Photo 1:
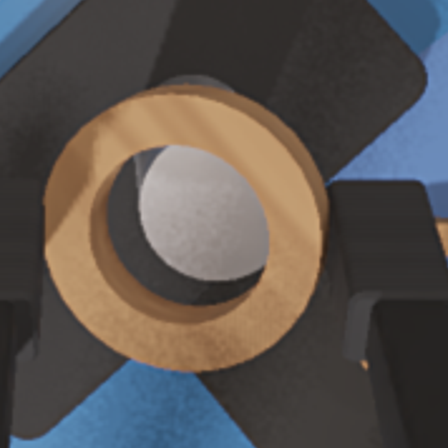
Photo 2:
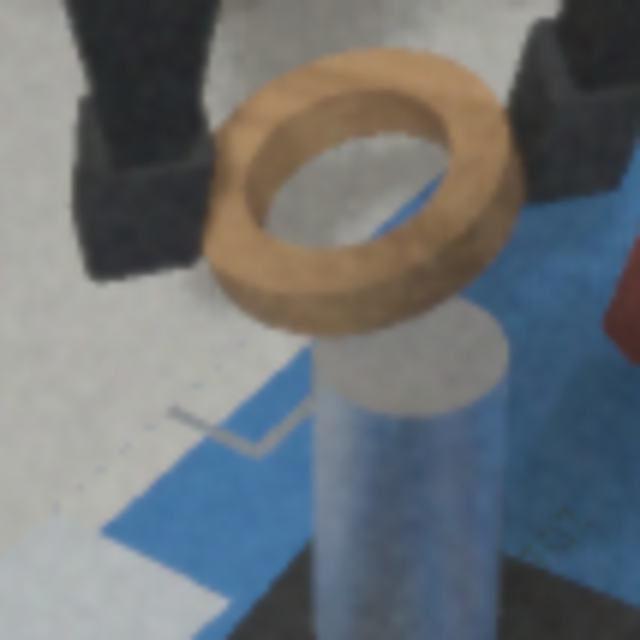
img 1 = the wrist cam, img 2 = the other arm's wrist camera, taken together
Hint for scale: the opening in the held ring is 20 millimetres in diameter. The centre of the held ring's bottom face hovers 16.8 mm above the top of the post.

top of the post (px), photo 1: (218, 205)
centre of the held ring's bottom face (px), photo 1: (192, 221)
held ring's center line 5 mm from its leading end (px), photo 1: (180, 232)
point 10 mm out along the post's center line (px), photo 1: (224, 222)
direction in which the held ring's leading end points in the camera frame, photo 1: [0.30, -0.26, 0.92]
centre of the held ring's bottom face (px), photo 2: (365, 212)
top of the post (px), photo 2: (410, 350)
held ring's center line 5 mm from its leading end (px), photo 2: (351, 177)
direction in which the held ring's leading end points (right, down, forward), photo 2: [0.23, 0.65, 0.73]
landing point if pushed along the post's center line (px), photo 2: (365, 348)
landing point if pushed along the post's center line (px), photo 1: (184, 192)
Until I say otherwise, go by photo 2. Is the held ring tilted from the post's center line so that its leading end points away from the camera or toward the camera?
away
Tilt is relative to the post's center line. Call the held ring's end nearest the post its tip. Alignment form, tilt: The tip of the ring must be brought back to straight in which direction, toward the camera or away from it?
The tip must be brought back 8.7° toward the camera.
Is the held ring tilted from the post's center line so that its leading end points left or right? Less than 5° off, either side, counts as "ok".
right
